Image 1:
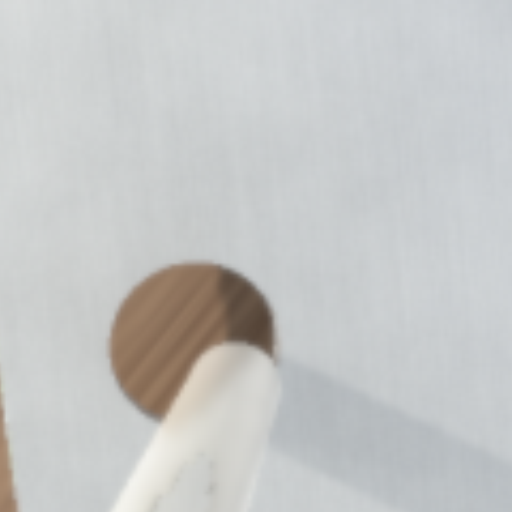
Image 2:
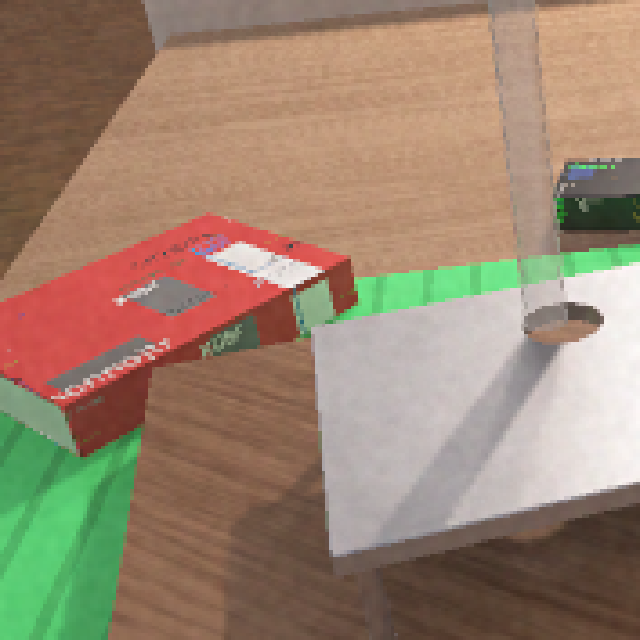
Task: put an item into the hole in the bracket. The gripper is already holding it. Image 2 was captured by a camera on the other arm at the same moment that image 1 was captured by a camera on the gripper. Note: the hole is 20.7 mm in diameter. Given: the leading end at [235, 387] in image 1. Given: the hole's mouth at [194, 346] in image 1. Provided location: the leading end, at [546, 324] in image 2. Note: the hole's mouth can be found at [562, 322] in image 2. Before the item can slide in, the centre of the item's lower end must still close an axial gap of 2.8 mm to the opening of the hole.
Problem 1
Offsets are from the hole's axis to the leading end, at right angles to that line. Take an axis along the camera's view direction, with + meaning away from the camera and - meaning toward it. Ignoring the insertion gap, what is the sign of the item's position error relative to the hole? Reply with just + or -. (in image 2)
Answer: -
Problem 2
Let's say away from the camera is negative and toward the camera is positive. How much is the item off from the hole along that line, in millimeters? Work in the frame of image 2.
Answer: +4.8 mm
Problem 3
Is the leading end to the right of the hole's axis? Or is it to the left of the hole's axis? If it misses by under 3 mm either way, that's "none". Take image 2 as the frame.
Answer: left
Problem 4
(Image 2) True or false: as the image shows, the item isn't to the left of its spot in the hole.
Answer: False
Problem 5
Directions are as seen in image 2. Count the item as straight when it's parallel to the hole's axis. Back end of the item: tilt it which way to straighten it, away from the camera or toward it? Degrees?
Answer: Toward the camera, 12°
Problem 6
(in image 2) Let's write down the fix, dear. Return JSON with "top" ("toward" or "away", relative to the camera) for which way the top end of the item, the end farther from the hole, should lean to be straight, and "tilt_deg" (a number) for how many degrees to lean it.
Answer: {"top": "toward", "tilt_deg": 12}
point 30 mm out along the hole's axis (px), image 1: [223, 402]
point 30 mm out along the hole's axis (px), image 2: [551, 214]
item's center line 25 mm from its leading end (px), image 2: [535, 226]
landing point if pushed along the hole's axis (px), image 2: [547, 333]
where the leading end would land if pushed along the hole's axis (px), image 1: [232, 382]
